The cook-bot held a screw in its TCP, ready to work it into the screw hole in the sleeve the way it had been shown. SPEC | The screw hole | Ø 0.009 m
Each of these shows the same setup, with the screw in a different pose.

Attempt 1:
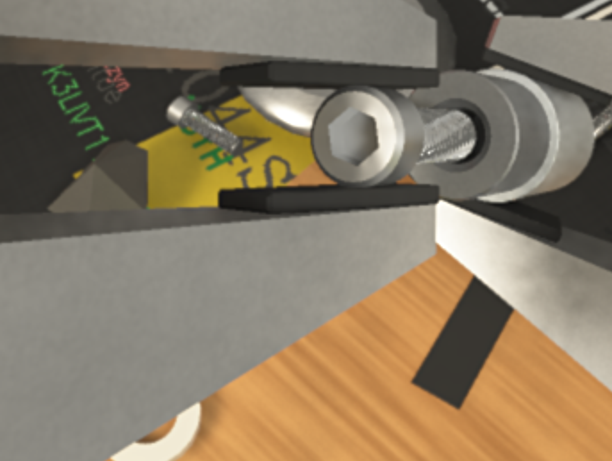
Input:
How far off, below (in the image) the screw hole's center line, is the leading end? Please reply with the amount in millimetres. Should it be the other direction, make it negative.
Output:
0.0
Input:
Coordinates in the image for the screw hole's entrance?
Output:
x=455, y=135
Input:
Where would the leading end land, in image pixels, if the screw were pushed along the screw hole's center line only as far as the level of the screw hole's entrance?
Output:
x=455, y=135

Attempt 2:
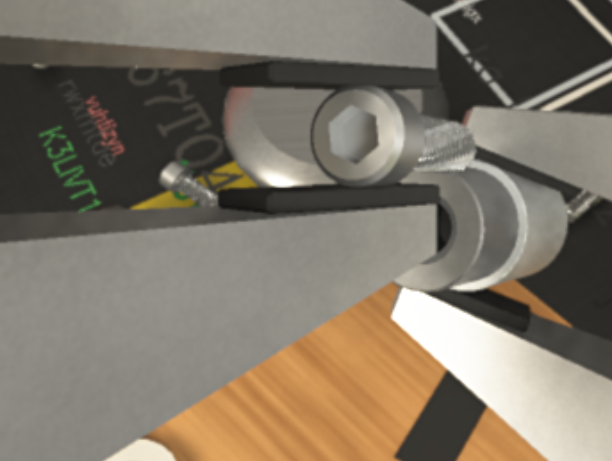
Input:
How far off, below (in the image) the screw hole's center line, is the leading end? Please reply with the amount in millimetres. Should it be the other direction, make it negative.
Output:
-12.4
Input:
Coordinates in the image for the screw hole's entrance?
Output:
x=422, y=227
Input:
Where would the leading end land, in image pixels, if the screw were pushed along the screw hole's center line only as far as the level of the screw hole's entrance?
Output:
x=463, y=149

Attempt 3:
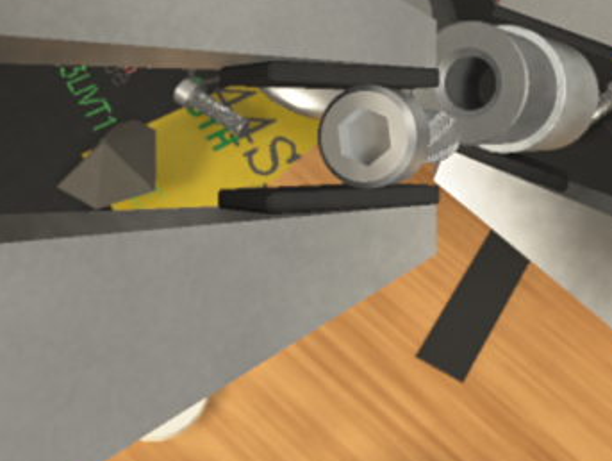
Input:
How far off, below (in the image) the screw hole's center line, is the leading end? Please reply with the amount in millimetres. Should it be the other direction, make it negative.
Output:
8.7
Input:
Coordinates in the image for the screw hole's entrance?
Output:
x=467, y=82
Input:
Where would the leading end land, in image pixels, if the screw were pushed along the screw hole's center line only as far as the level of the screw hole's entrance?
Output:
x=453, y=136

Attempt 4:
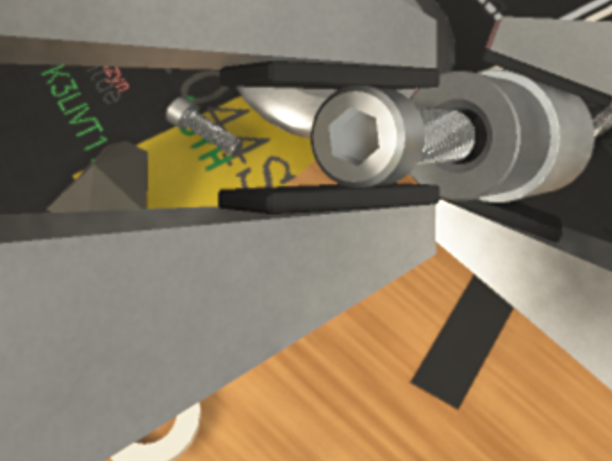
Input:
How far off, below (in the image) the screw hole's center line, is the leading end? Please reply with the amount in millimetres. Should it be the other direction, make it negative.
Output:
0.0
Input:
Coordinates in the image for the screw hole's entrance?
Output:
x=457, y=135
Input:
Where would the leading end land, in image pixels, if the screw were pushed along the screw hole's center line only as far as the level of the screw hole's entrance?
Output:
x=457, y=135

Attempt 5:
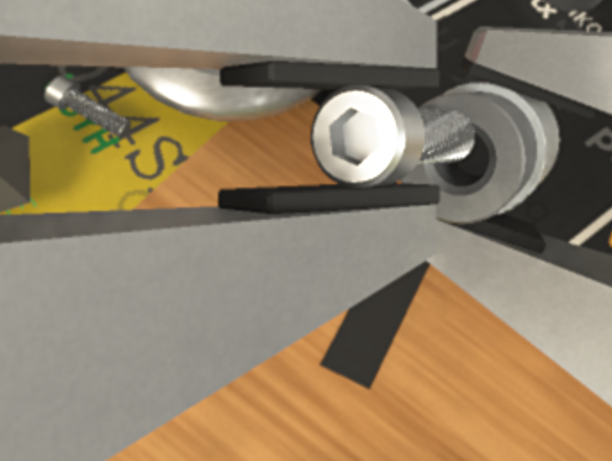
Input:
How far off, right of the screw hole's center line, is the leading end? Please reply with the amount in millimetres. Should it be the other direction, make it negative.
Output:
-1.1
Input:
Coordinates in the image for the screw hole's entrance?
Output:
x=459, y=158
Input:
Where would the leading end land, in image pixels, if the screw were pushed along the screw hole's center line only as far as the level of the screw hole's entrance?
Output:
x=452, y=135

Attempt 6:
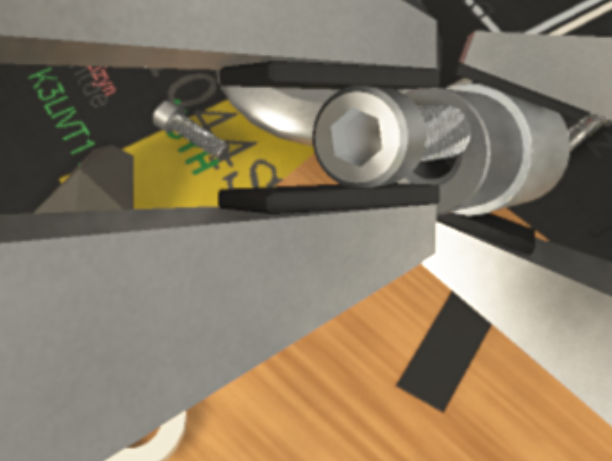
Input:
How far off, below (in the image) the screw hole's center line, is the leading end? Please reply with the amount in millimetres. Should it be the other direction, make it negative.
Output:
-3.0
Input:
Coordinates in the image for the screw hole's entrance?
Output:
x=428, y=151
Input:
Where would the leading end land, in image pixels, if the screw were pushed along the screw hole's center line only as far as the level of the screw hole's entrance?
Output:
x=453, y=131
